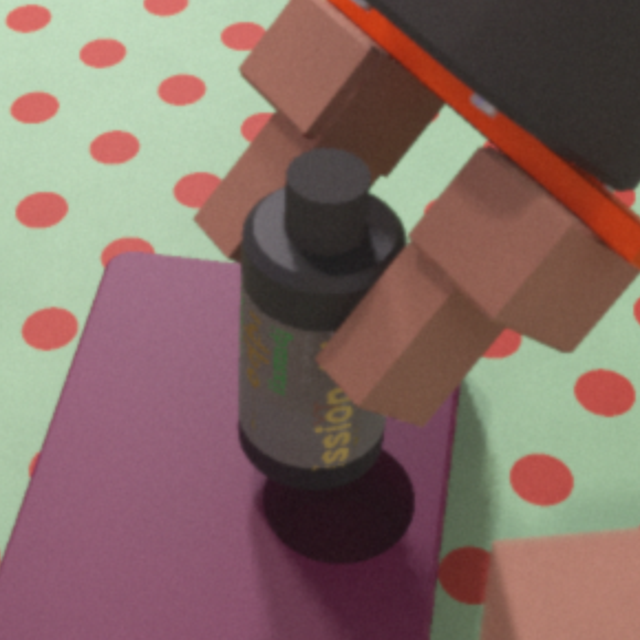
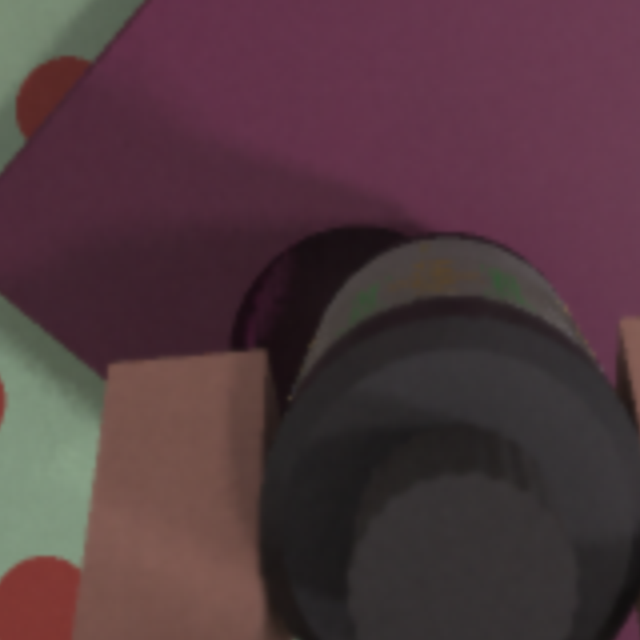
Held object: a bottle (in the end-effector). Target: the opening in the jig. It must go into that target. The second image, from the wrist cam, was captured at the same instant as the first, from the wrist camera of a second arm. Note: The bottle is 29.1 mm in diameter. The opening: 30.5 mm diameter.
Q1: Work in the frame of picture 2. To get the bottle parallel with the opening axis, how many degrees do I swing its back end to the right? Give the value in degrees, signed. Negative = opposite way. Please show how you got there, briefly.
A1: Leading end at x=445, y=359
50 mm back along its center line: x=456, y=495
If it were straight, that would be at x=448, y=450
The difference has a component of 7.8 px to the right
At about 13.02 px/mm, that's 7.8 / 13.02 = 0.6 mm
Its back end leans asin(0.6 / 50) = 1° that way, so its leading end points to the left
So: -1

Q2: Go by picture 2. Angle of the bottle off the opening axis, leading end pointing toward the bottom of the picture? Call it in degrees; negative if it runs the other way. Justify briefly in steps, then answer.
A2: Leading end at x=445, y=359
50 mm back along its center line: x=456, y=495
If it were straight, that would be at x=448, y=450
The difference has a component of 45.0 px toward the bottom of the picture
At about 13.44 px/mm, that's 45.0 / 13.44 = 3.3 mm
Its back end leans asin(3.3 / 50) = 4° that way, so its leading end points toward the top of the picture
So: -4

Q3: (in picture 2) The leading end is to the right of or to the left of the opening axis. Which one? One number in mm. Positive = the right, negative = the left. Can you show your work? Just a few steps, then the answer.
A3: Leading end at x=445, y=359, opening at x=357, y=355
Gap along the axis ≈ 8.3 mm
Pushed straight in, it lands at x=445, y=349
Its miss has a component of 87.4 px to the right
Scale that way ≈ 8.45 px/mm
Offset = 87.4 / 8.45 = 10.3 mm
So: 10.3

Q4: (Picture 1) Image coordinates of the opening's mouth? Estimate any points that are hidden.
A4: x=338, y=498

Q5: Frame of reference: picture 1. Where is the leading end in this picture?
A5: x=310, y=437

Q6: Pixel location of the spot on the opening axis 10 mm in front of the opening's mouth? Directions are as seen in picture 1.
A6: x=339, y=468

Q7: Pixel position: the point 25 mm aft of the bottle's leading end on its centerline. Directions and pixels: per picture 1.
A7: x=316, y=352

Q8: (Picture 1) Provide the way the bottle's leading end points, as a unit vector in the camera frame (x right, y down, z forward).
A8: [-0.01, 0.75, 0.66]

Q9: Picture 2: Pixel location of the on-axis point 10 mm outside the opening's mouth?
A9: x=352, y=367

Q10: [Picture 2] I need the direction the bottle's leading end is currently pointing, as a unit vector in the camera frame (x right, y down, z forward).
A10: [-0.04, 0.05, 1.00]

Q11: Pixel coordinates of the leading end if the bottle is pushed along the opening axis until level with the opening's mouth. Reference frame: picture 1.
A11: x=310, y=462
